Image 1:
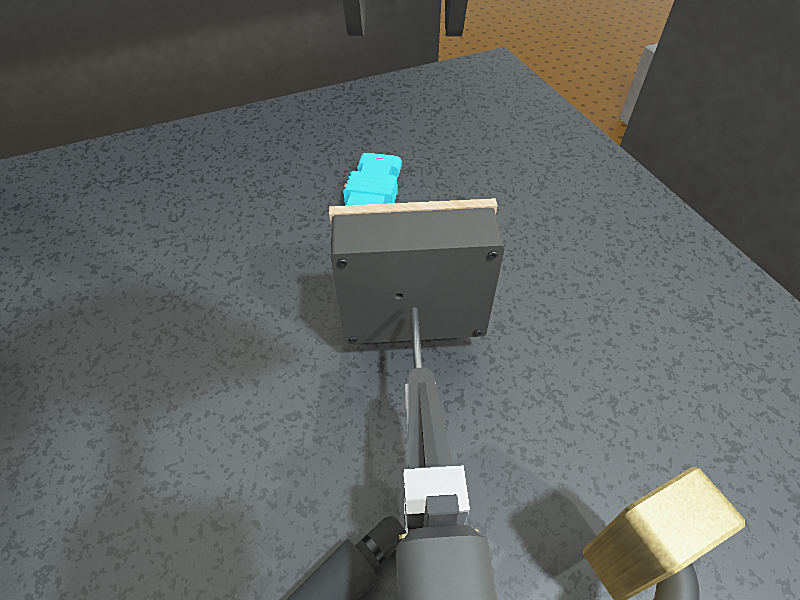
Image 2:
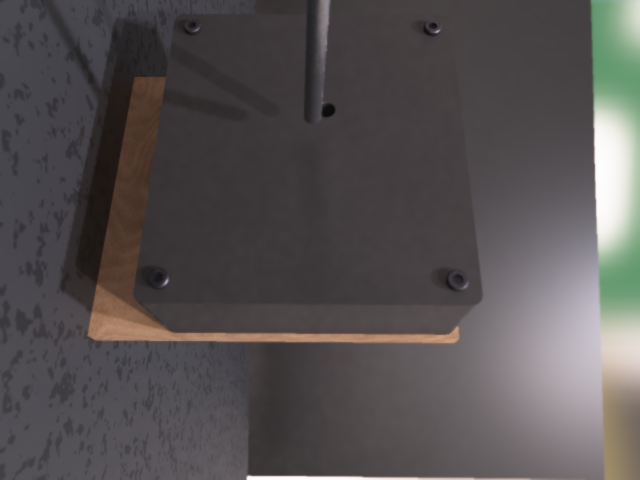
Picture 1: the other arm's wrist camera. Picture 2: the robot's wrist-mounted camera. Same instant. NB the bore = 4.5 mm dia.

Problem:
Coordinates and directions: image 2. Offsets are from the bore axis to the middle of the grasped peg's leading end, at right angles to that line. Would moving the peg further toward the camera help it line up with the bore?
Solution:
No
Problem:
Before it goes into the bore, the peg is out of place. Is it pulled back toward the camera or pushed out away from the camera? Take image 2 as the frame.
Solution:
Pulled back
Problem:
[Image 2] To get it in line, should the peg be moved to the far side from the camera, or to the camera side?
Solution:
To the far side from the camera, 7.4 mm.
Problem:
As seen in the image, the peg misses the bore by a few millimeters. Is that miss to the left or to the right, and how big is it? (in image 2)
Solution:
To the left, 3.4 mm
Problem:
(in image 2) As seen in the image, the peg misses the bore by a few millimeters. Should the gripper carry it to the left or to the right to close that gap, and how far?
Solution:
To the right, 3.4 mm
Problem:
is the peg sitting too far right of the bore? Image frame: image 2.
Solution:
no
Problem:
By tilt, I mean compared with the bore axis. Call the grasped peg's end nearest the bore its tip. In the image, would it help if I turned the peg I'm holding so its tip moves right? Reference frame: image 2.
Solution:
Yes
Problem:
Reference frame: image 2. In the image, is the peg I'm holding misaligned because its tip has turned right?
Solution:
No
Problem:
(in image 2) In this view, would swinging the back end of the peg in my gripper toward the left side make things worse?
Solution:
No
